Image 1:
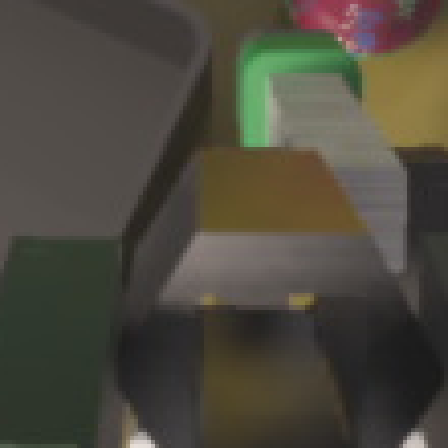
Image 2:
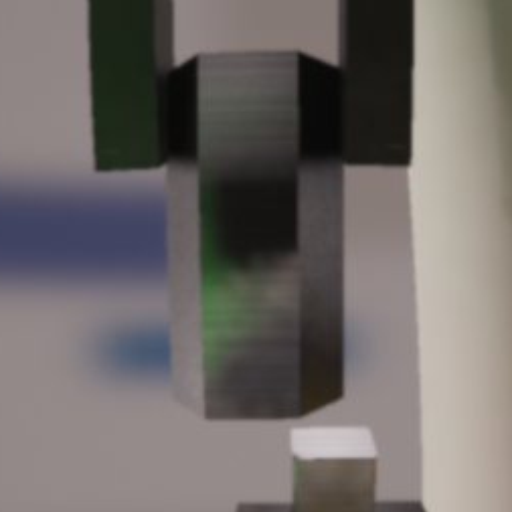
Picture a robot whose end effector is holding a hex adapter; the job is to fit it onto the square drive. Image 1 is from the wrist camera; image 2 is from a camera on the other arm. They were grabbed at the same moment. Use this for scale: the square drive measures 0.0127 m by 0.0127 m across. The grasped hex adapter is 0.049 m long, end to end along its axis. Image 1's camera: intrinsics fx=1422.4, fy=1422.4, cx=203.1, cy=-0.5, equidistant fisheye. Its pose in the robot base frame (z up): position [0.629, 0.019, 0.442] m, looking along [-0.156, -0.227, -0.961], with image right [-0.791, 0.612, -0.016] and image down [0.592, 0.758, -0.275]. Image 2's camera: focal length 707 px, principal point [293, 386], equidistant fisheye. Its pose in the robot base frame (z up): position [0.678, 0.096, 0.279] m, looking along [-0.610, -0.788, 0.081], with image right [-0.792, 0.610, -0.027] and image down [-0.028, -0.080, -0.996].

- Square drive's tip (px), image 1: [351, 220]
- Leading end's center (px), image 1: [255, 249]
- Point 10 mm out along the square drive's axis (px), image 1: [361, 243]
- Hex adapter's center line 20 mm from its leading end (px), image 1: [263, 290]
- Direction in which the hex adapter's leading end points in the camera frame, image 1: [0.00, -0.03, 1.00]
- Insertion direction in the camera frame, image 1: [-0.01, -0.09, 1.00]
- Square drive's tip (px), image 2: [332, 442]
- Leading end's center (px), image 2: [257, 399]
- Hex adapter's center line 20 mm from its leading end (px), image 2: [255, 266]
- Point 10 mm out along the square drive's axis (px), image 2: [333, 380]
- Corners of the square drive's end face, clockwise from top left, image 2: [291, 428], [368, 427], [377, 457], [291, 458]
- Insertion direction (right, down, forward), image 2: [0.01, 0.96, 0.28]
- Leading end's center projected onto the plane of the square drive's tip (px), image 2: [258, 445]
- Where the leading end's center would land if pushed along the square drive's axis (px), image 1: [252, 232]
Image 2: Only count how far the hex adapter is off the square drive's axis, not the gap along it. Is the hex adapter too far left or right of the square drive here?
left
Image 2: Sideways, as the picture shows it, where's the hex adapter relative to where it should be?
Too far left
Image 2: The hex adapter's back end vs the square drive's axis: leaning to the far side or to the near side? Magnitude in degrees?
3.7° to the far side
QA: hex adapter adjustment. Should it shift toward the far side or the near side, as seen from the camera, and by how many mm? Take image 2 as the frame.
Far side, 1 mm
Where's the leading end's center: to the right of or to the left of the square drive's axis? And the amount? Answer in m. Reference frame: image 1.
0.011 m left
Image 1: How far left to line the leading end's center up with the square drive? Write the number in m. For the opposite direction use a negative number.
-0.011
